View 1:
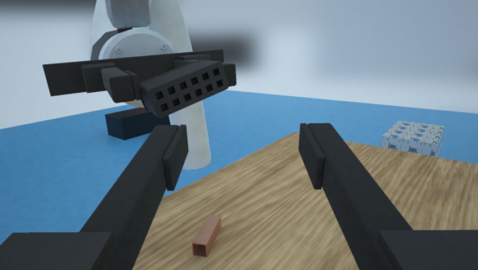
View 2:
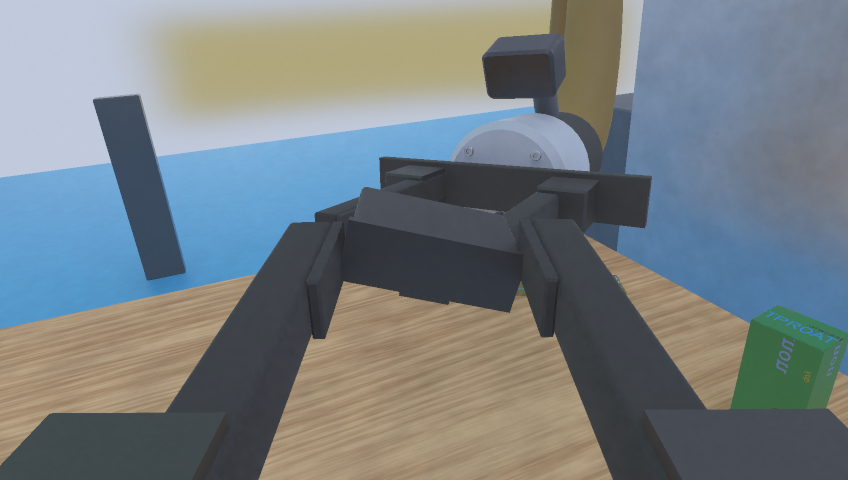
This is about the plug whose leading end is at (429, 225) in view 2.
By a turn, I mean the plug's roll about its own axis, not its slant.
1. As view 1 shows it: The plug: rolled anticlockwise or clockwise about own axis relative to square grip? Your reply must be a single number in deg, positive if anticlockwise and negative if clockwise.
+14
